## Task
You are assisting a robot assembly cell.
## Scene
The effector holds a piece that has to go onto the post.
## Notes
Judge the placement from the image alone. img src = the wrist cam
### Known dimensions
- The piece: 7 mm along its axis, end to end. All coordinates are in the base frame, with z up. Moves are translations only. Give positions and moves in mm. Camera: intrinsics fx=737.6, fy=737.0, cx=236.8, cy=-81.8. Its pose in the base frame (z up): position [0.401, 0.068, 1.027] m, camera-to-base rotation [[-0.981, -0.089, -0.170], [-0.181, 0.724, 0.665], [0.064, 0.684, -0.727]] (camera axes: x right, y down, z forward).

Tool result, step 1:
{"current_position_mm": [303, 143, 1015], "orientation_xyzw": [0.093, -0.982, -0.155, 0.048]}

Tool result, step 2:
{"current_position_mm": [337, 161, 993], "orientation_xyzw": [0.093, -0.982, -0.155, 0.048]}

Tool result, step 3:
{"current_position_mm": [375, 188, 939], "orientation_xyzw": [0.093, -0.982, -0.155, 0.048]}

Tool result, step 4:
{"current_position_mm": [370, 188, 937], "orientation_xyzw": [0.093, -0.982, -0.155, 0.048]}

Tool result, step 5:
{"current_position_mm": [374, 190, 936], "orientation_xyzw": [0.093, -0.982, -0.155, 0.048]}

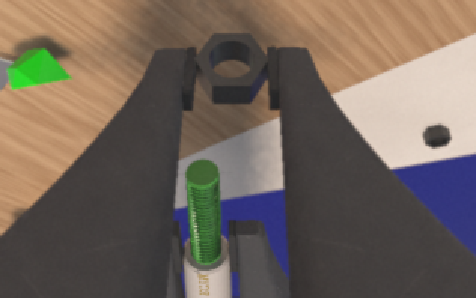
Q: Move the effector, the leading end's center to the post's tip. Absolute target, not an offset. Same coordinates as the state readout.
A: [376, 220, 941]
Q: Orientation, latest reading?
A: [0.093, -0.982, -0.155, 0.048]
